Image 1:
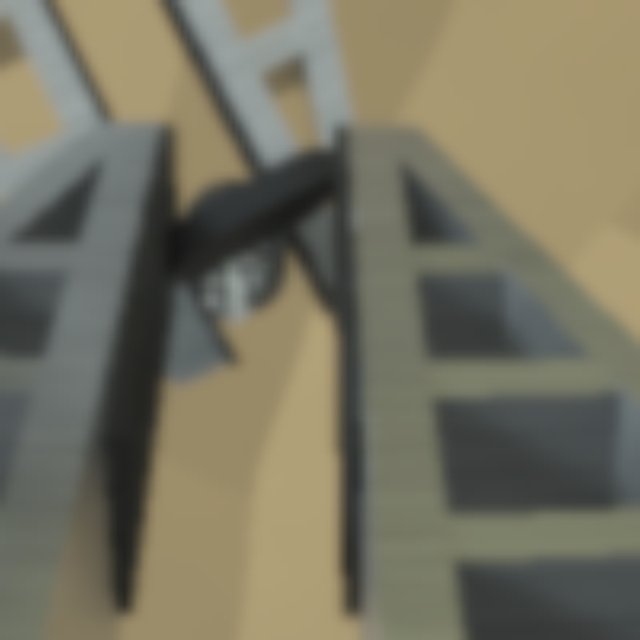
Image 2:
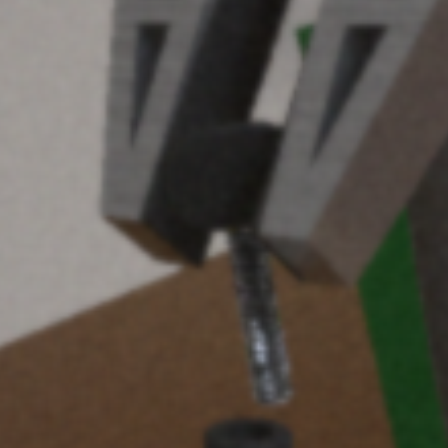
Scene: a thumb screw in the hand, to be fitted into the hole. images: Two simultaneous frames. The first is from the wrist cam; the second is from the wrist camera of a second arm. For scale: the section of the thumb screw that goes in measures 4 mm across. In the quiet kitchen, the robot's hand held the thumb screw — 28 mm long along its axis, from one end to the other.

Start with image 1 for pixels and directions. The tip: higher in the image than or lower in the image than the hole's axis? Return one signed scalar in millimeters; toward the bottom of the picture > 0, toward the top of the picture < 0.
5.3
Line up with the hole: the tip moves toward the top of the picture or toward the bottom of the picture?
up
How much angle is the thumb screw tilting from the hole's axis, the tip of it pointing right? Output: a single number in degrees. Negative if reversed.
-4
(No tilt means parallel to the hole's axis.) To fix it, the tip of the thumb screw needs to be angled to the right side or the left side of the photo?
It needs to be angled to the right side.
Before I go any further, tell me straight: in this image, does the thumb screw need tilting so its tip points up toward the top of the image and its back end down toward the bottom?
Yes
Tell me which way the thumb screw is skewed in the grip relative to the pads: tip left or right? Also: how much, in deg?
left, 5 deg
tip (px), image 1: [232, 298]
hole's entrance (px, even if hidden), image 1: [233, 233]
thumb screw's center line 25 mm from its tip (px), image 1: [253, 207]
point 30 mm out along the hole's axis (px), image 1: [220, 183]
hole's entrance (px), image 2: [247, 431]
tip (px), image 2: [273, 397]
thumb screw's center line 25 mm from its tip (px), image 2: [232, 158]
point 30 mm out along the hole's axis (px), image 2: [245, 121]
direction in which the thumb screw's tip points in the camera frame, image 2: [0.15, 0.94, 0.31]
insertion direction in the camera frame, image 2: [0.00, 0.98, 0.20]
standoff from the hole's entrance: 1.8 mm
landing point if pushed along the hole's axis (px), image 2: [273, 414]
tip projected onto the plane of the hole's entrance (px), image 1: [233, 300]
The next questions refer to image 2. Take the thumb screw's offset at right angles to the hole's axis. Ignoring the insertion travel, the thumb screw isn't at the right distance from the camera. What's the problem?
It's too far from the camera.
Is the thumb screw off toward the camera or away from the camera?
away from the camera
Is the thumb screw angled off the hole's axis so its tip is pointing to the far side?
yes
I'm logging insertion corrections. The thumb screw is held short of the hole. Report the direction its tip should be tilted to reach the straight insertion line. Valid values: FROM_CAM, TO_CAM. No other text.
TO_CAM
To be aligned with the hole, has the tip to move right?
no
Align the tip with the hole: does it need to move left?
yes
